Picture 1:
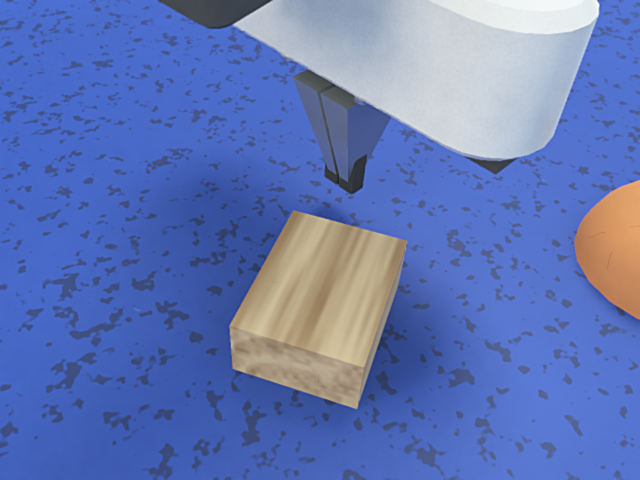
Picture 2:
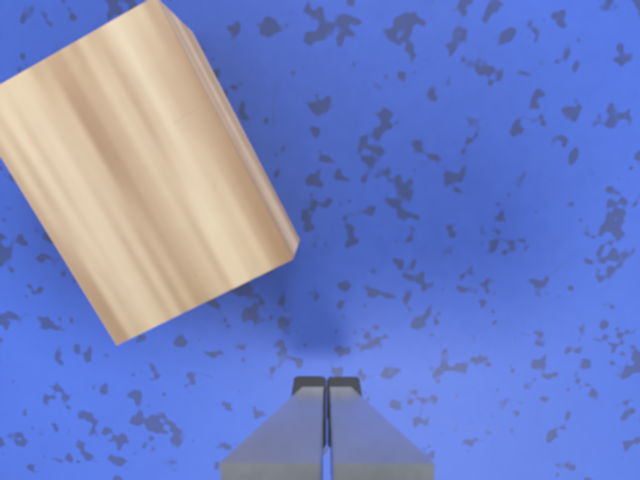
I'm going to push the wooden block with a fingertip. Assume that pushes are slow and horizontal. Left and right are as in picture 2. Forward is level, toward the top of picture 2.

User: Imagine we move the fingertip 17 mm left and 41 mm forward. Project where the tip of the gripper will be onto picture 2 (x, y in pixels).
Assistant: (250, 216)

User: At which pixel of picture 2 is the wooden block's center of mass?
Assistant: (156, 180)

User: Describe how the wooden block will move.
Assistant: It slides, and turns counterclockwise by about 15° (seen from above).

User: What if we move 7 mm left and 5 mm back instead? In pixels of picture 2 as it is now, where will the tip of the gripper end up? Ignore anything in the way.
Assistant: (296, 407)

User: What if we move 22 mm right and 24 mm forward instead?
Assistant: (423, 291)
